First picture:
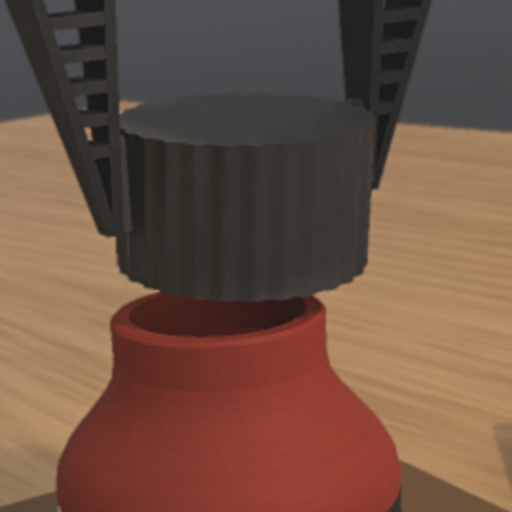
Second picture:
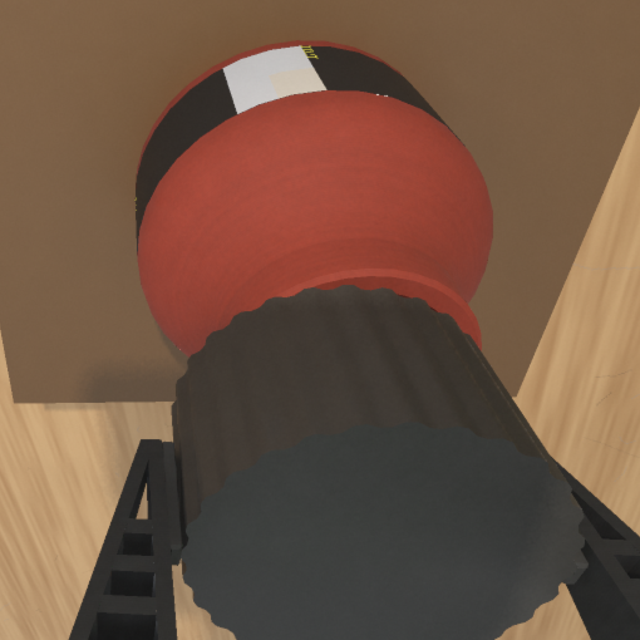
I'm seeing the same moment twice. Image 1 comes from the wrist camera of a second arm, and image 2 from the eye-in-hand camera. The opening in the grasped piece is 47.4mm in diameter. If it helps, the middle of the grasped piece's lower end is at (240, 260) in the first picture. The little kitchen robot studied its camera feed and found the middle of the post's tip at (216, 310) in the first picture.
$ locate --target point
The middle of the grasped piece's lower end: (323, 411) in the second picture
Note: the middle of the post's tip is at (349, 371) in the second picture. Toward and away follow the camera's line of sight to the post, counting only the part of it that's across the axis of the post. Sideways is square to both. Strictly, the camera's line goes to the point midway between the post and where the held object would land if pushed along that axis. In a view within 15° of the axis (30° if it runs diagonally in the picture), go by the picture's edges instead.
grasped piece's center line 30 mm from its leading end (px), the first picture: (242, 118)
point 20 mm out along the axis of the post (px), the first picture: (211, 217)
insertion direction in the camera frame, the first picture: [0.09, 0.93, 0.35]
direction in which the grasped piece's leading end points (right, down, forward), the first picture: [0.03, 0.91, 0.41]
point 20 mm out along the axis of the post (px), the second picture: (381, 458)
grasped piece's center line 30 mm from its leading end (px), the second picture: (371, 560)
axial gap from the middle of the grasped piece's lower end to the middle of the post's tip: 9.5 mm
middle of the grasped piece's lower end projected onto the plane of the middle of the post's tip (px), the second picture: (311, 372)
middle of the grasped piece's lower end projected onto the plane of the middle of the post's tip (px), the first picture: (242, 303)
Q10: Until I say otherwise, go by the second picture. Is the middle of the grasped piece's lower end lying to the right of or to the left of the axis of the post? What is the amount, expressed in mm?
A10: left, 6.3 mm
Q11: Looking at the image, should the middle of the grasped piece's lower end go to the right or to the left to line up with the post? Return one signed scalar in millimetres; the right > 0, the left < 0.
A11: +6.3
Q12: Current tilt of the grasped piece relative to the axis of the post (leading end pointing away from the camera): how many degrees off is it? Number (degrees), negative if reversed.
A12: +5
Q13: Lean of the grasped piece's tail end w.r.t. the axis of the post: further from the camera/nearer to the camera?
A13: nearer
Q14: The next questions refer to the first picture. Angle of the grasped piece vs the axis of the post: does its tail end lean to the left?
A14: no
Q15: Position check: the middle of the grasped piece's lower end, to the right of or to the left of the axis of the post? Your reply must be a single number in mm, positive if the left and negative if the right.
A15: -5.6
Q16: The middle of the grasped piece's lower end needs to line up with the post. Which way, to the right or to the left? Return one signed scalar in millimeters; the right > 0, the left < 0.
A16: -5.6
